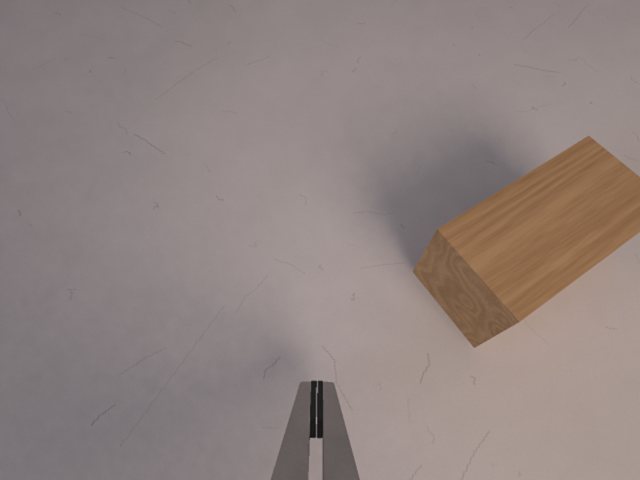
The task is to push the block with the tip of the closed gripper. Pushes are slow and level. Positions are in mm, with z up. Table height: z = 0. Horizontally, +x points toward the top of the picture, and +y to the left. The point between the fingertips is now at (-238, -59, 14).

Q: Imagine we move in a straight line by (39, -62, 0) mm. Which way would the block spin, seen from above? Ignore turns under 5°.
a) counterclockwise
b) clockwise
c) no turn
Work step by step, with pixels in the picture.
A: The push goes from (317, 389) to (479, 281).
In the picture, it goes mostly right.
The center of mass is at (531, 241). Projected to the push's height, it's at (524, 247).
The push's line passes through the center of mass.
Pushing right, through the center of mass, slides it with almost no turn.
Answer: c

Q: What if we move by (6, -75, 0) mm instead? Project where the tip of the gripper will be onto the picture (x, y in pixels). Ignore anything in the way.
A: (533, 371)

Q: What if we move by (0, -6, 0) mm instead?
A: (334, 389)
